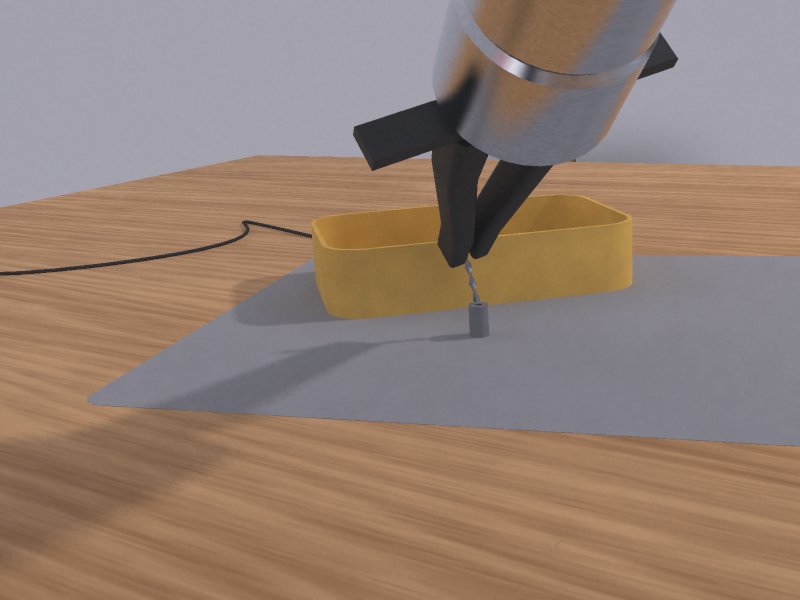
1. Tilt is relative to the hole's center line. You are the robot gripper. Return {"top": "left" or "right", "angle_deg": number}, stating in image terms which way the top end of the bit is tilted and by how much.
{"top": "left", "angle_deg": 10.7}
